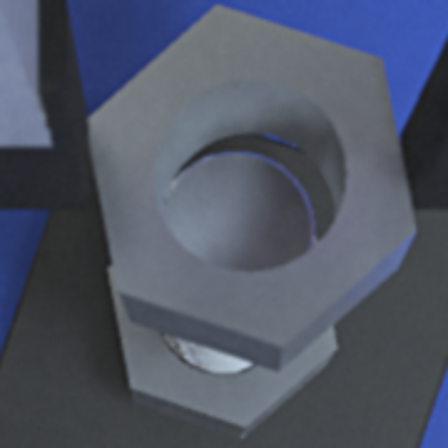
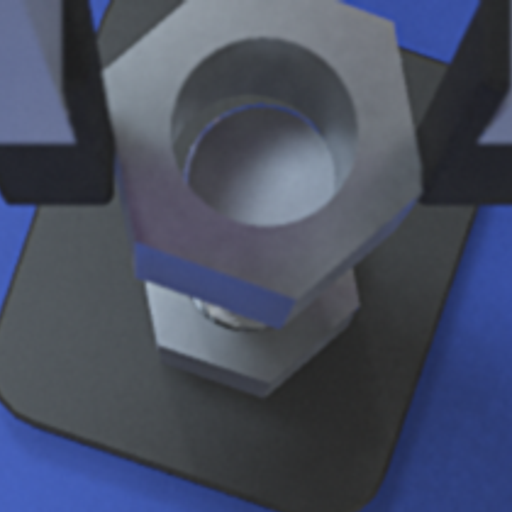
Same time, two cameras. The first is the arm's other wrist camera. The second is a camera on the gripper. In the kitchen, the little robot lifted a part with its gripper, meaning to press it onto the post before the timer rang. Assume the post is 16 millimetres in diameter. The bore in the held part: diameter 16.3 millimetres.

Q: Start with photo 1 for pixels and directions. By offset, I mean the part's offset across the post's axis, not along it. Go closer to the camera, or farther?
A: Closer.
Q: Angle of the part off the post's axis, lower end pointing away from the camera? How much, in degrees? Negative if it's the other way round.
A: 1
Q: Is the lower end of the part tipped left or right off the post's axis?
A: Right
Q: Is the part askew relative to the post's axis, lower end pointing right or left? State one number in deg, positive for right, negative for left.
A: 3
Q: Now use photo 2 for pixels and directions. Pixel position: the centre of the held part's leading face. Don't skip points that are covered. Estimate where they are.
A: (250, 179)
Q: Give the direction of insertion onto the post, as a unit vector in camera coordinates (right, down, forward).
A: [0.00, 0.00, 1.00]
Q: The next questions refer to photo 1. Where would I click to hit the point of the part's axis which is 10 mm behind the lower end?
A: (249, 188)
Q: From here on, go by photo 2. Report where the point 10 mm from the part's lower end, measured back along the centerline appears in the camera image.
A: (260, 145)
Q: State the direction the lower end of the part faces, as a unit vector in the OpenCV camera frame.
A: [-0.05, 0.00, 1.00]
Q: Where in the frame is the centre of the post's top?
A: (261, 180)
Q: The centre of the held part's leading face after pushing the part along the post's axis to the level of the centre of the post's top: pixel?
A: (249, 185)
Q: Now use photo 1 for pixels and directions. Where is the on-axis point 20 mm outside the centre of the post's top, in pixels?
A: (246, 163)
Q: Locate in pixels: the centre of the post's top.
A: (235, 229)
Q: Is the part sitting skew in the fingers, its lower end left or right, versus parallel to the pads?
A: Right
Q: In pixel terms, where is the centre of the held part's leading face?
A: (248, 219)
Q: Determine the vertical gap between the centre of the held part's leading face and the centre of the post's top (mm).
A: 1.9
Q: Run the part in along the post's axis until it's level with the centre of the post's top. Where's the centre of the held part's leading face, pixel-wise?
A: (247, 225)
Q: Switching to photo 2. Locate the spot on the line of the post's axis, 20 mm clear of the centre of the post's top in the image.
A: (273, 108)
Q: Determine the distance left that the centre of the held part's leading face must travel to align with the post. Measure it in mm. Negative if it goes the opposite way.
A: -1.1
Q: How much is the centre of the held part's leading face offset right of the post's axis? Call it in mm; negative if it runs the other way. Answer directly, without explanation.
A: -1.1
